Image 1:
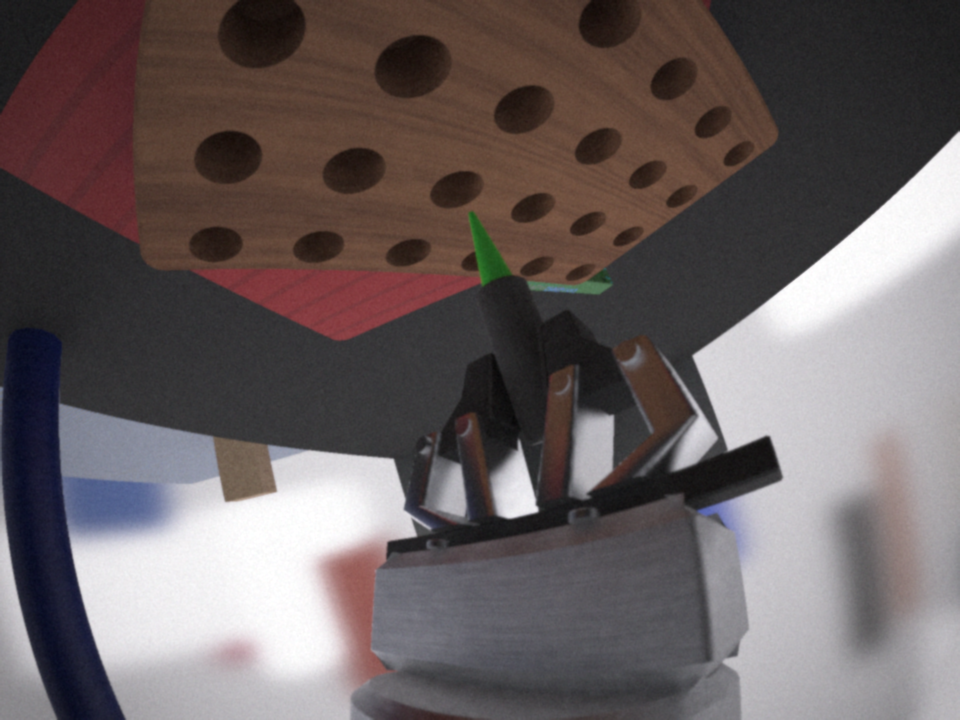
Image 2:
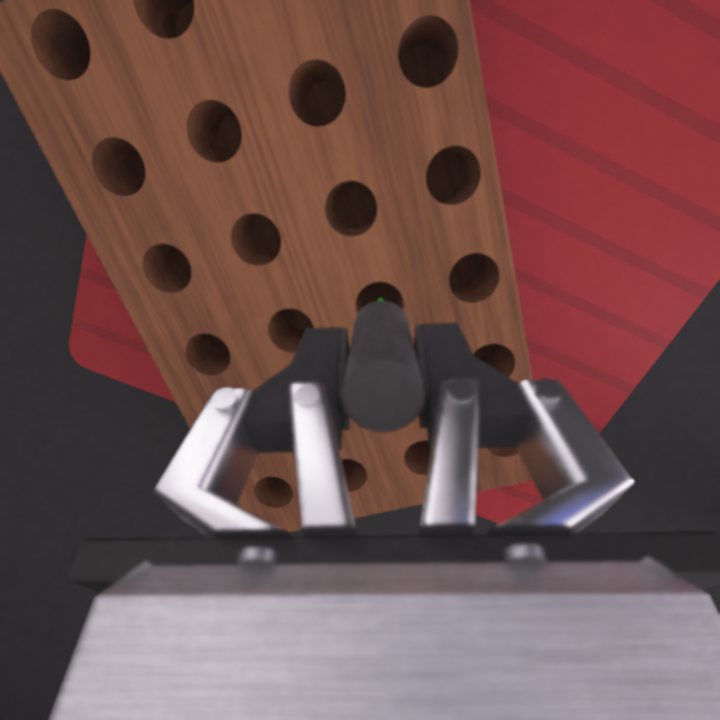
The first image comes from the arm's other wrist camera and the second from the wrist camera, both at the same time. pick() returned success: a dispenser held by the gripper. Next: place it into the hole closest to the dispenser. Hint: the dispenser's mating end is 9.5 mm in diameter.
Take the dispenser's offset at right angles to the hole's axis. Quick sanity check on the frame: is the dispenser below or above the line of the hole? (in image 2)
Above
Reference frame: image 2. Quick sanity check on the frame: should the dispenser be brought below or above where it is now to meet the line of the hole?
Below
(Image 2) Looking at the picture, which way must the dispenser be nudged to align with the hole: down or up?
Down
